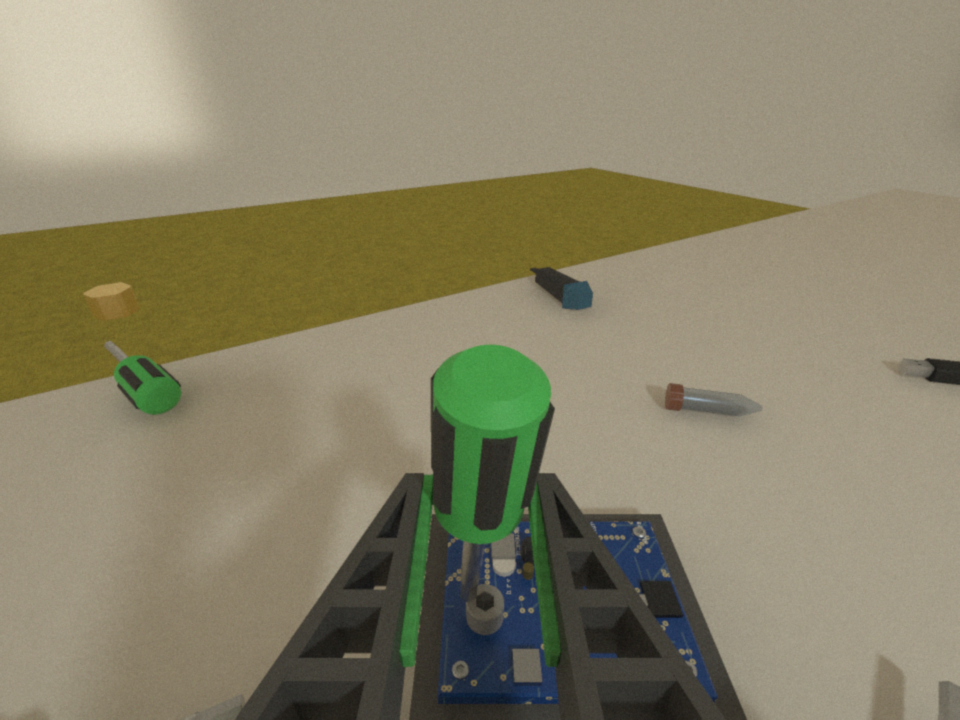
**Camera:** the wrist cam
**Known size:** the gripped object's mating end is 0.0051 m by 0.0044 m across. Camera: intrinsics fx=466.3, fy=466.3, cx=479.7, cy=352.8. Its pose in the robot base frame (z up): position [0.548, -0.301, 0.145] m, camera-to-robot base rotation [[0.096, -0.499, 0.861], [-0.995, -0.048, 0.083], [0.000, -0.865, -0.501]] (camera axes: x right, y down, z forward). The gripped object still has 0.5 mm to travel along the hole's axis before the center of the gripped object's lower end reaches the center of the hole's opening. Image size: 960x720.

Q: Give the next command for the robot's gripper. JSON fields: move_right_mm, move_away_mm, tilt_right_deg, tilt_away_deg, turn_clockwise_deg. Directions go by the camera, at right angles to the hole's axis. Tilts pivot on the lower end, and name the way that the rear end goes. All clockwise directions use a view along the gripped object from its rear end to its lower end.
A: {"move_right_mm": 4.7, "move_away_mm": -1.8, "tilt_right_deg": -4, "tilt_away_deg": 10, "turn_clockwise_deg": 0}
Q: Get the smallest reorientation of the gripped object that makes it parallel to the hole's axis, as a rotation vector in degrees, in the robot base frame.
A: [-5, 10, 0]
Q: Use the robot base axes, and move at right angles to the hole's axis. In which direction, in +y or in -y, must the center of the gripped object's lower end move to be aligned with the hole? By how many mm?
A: 4.8 mm -y
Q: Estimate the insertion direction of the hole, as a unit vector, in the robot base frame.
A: [0.00, 0.00, -1.00]
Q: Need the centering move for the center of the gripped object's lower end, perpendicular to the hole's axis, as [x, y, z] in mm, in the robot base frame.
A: [-1.2, -4.8, 0.0]
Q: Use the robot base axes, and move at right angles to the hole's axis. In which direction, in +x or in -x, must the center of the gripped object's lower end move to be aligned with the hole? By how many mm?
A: 1.2 mm -x
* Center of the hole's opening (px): [485, 600]
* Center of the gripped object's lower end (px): [468, 593]
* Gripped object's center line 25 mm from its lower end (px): [473, 550]
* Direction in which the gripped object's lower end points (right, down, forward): [-0.07, 0.76, 0.65]
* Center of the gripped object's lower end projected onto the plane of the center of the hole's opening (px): [468, 595]
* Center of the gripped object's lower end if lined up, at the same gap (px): [485, 599]
